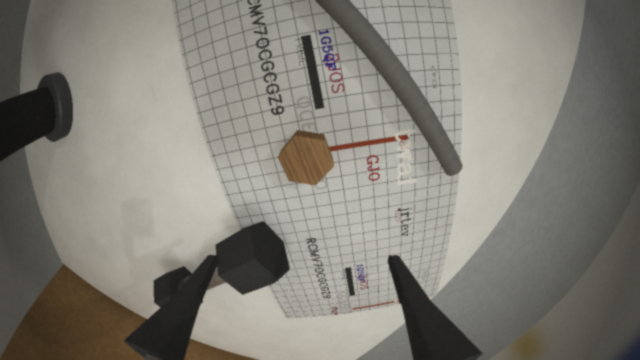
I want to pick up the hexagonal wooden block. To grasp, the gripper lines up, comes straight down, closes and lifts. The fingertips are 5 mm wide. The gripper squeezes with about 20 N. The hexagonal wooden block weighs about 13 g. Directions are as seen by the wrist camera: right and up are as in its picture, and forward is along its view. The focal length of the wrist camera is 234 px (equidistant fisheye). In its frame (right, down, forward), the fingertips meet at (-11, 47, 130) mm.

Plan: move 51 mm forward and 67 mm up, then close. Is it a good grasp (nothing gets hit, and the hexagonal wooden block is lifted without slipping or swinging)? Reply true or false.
true

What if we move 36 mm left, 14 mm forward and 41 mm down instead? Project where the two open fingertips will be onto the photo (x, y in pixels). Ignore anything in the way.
(190, 296) and (326, 308)

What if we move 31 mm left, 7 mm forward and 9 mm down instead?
(185, 262) and (335, 270)
